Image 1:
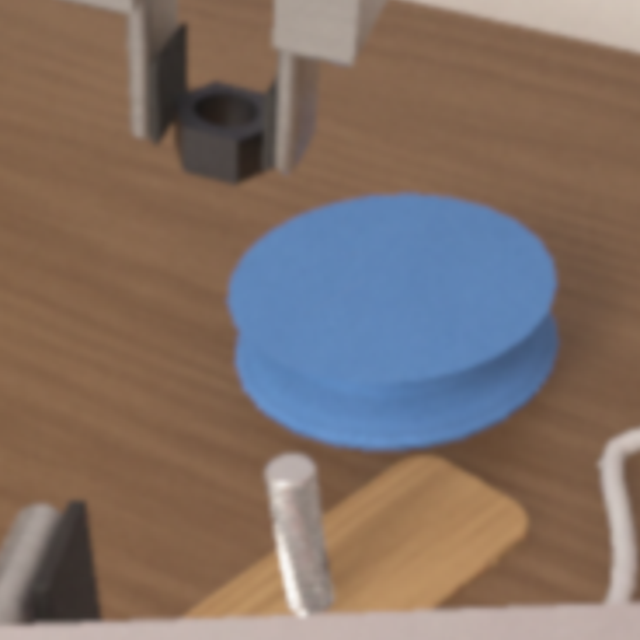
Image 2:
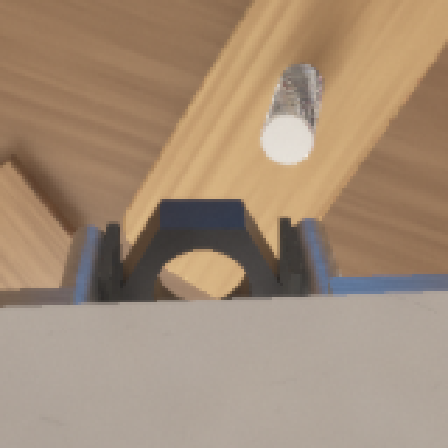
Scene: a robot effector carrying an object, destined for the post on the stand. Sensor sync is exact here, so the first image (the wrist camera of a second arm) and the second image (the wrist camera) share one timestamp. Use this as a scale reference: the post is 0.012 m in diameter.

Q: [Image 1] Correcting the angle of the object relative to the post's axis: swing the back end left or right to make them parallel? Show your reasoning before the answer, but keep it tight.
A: Leading end at x=225, y=155
10 mm back along its center line: x=226, y=110
If it were straight, that would be at x=217, y=109
The difference has a component of 8.0 px right
At about 5.05 px/mm, that's 8.0 / 5.05 = 1.6 mm
Its back end leans asin(1.6 / 10) = 9° that way, so its leading end points left
Answer: Left
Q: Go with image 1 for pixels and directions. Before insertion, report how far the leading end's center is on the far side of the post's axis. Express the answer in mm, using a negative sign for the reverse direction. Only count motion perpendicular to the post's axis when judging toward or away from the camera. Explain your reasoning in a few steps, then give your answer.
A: Image 1: leading end at x=225, y=155, post at x=290, y=469
Image 2: leading end at x=201, y=261, post at x=287, y=140
Let g be the gap along the axis, d the offset away from image 1's camera, and s the offset to the right in image 1
s ≈ -3.0 mm
In image 1 it looks 64.8 mm out along the axis: 0.76 g + 0.65 d = 64.8
In image 2 it looks 19.4 mm out along the axis: 0.32 g - 0.77 d - 0.55 s = 19.4
Solving: g = 77.5 mm, d = 9.1 mm
Answer: 9.1
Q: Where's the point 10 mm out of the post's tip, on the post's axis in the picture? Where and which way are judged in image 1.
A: x=285, y=436
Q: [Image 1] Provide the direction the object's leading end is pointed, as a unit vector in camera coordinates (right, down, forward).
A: [-0.13, 0.66, 0.74]
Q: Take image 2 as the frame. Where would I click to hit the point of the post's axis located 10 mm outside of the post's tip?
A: x=283, y=155
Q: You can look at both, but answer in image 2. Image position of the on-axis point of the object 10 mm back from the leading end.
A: x=202, y=294
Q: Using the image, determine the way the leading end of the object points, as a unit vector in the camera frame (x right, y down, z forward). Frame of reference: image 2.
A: [-0.06, -0.45, 0.89]
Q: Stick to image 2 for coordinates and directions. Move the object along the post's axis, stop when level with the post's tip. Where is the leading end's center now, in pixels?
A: x=258, y=107
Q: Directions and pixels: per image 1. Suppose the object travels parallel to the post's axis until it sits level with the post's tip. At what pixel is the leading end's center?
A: x=274, y=447
